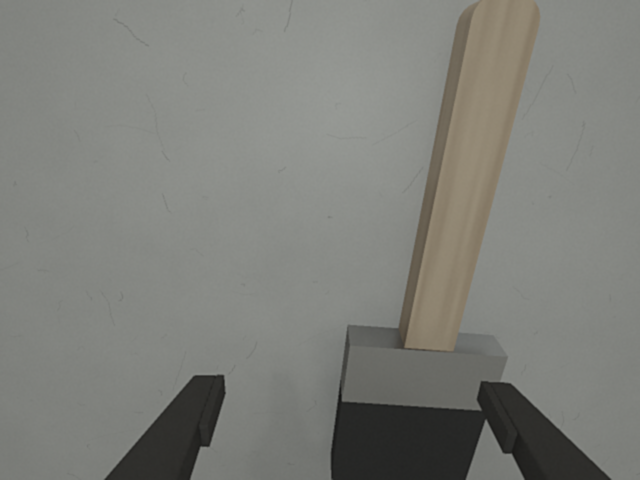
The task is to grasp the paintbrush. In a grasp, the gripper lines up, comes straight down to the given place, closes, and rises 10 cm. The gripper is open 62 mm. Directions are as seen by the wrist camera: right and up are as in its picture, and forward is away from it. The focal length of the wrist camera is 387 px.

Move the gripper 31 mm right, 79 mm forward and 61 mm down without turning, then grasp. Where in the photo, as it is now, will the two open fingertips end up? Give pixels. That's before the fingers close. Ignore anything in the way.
(338, 454) and (476, 457)

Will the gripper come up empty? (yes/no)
yes

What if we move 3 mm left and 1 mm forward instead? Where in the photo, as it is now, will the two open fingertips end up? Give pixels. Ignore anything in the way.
(215, 381) and (464, 387)

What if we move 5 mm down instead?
(225, 402) and (477, 408)

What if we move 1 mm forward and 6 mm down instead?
(226, 405) and (476, 411)

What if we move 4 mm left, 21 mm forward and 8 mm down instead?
(229, 383) and (435, 388)

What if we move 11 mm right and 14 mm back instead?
(263, 408) and (559, 415)

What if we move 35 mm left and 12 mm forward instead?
(108, 367) and (333, 373)
